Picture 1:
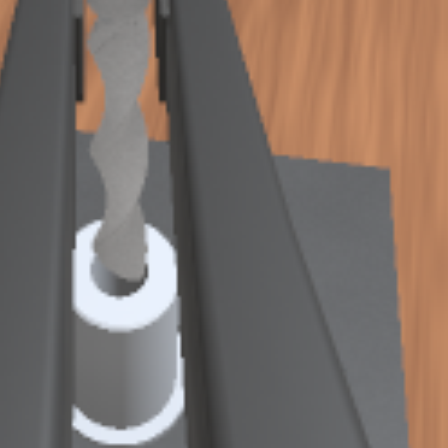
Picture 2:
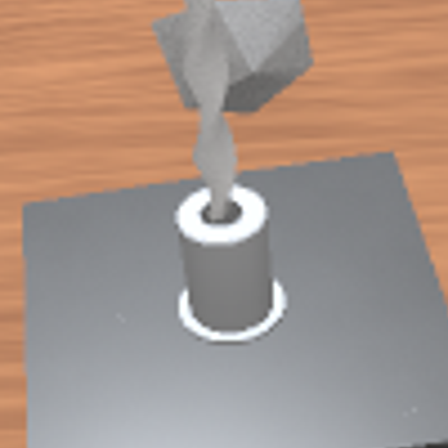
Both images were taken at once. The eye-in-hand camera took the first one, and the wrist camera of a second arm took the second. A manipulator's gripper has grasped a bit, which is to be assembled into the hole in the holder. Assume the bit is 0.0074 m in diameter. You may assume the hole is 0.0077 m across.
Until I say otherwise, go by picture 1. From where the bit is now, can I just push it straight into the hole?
Yes. It's lined up and straight, so push it straight in.
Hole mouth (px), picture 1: (119, 269)
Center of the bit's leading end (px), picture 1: (119, 262)
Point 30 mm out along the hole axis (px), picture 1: (118, 113)
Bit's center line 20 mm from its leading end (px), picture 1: (118, 161)
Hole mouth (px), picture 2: (221, 212)
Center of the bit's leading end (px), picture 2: (220, 207)
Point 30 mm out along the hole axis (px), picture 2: (206, 73)
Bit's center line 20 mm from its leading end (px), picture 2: (210, 116)
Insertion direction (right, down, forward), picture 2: [0.04, 0.70, 0.71]
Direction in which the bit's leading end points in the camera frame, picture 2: [0.04, 0.70, 0.71]
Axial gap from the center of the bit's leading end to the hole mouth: 1 mm
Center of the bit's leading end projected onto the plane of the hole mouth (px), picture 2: (220, 212)
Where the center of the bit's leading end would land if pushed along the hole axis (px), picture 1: (119, 268)
